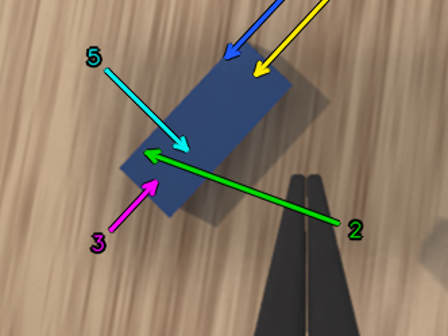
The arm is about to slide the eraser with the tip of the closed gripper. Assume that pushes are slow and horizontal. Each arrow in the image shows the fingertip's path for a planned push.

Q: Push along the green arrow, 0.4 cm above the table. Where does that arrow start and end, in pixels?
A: From (337, 223) to (146, 152)

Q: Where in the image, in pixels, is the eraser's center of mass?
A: (209, 124)

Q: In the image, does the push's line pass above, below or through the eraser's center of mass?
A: Below it

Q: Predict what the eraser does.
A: It slides, and turns clockwise by about 40° (seen from above).
